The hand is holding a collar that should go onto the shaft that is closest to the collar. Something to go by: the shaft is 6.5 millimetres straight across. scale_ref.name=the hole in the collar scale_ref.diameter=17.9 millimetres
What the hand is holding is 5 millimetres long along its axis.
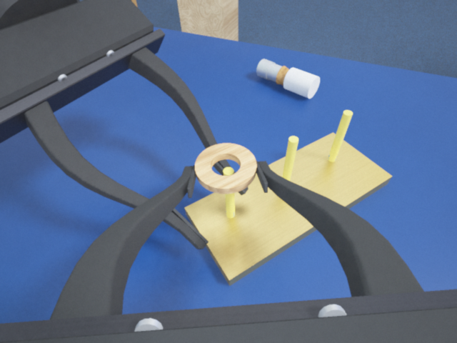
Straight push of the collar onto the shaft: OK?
Yes. It's lined up and straight, so push it straight on.
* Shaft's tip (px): (228, 171)
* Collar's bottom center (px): (225, 170)
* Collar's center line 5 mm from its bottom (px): (225, 164)
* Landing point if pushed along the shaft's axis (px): (226, 172)
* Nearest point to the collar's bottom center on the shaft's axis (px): (228, 168)
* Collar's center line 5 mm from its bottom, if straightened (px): (225, 164)
